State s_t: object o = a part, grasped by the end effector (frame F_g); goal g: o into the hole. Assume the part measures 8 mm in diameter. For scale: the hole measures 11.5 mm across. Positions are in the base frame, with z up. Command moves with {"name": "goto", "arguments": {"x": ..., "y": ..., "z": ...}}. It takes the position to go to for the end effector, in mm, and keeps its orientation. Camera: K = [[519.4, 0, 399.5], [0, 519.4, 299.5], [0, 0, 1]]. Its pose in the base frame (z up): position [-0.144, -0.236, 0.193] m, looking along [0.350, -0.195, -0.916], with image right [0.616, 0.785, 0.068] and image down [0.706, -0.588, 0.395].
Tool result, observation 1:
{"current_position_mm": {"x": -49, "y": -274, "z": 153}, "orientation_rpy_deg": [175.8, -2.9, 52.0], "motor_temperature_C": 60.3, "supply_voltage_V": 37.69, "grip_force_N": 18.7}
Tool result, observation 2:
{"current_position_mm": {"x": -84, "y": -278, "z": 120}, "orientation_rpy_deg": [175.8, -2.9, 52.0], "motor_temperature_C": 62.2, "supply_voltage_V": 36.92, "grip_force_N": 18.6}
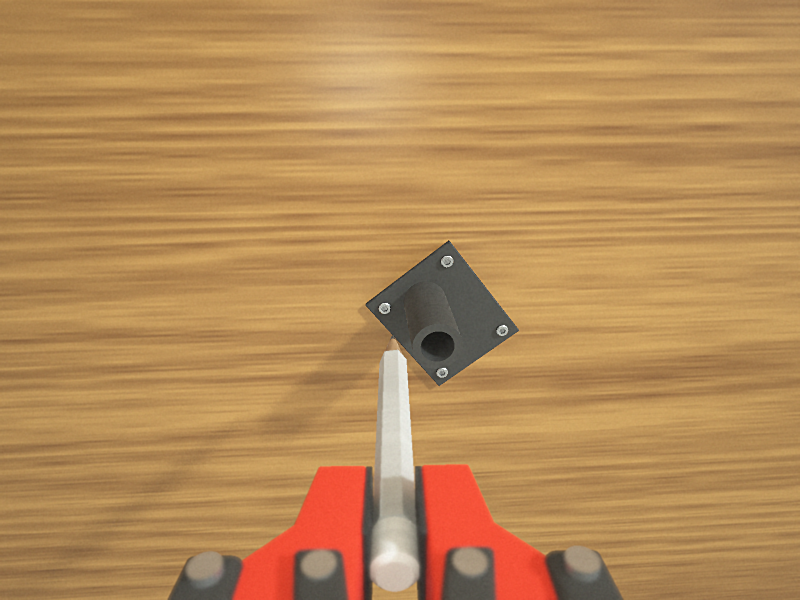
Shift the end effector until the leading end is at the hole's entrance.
{"name": "goto", "arguments": {"x": -71, "y": -269, "z": 120}}
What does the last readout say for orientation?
[175.8, -2.9, 52.0]
